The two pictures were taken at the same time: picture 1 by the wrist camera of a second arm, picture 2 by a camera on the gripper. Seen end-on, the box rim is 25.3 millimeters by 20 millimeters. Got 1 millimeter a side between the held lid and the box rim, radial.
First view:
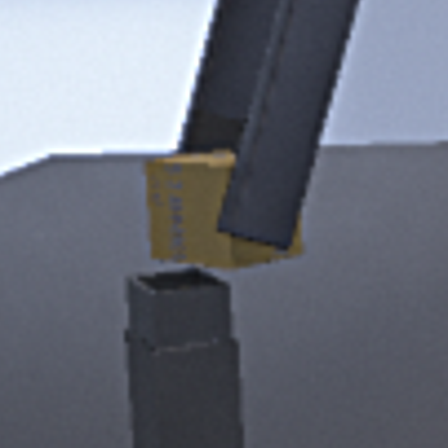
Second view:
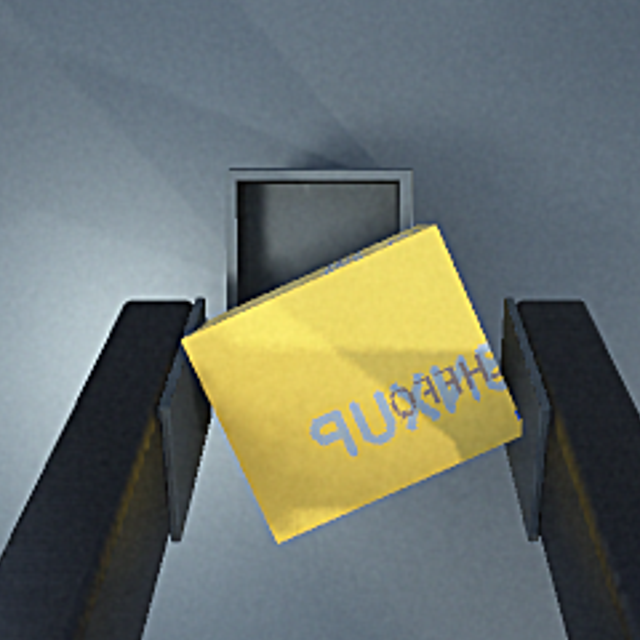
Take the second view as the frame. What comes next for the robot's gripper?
Roll the held lid 24.2 deg clockwise, as seen from its tail end. Move the held lid 4.7 mm left and 15.3 mm up in the image. Then slide it straight on.

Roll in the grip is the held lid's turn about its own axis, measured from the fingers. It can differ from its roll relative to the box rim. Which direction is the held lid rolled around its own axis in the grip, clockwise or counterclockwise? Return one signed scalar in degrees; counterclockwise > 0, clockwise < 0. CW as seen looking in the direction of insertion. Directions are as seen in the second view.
24.2

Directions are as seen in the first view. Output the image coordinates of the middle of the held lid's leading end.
x=226, y=257

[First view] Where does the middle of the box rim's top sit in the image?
x=176, y=279

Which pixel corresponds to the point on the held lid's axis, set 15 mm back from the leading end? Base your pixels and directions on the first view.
x=223, y=200

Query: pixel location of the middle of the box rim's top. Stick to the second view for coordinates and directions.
x=318, y=244

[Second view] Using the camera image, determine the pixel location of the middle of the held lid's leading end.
x=352, y=358

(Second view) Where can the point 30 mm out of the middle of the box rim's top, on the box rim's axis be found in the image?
x=310, y=249

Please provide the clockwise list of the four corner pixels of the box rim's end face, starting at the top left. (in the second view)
x=224, y=170, x=411, y=170, x=410, y=317, x=227, y=317

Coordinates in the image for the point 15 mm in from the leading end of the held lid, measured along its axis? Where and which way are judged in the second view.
x=353, y=373

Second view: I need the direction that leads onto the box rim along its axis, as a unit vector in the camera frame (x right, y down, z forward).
[0.00, -0.13, 0.99]

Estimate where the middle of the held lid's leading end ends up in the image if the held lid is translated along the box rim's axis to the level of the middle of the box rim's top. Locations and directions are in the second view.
x=352, y=355

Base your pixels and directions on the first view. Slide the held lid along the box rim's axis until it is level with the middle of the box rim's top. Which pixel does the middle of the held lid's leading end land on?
x=227, y=270
